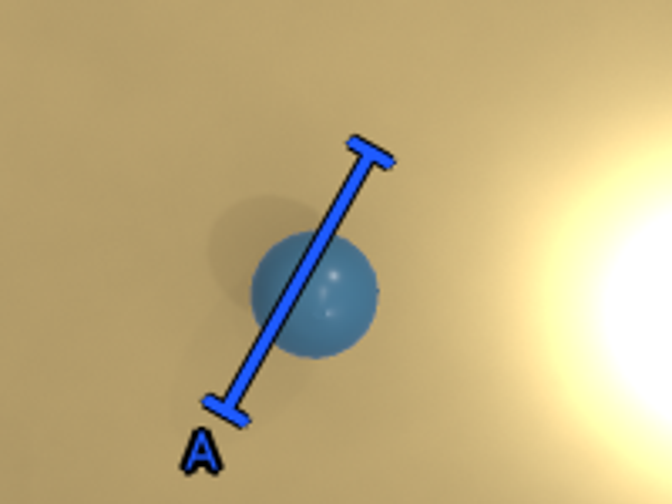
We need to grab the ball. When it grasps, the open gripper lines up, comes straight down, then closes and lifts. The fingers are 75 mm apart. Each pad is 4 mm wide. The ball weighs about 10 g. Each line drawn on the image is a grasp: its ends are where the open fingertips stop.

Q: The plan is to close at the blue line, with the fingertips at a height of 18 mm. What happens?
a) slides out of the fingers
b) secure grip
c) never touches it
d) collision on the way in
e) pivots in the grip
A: b
